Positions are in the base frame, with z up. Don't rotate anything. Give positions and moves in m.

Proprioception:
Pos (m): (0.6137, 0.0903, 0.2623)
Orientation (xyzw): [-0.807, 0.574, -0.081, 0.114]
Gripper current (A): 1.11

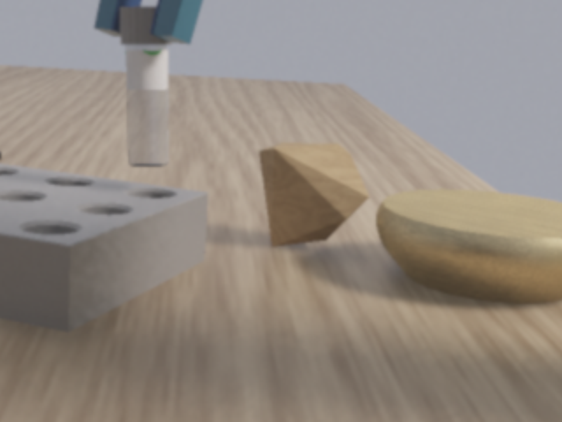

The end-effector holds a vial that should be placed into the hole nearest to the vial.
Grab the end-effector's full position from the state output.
(0.6137, 0.0903, 0.2623)
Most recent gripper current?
1.11 A
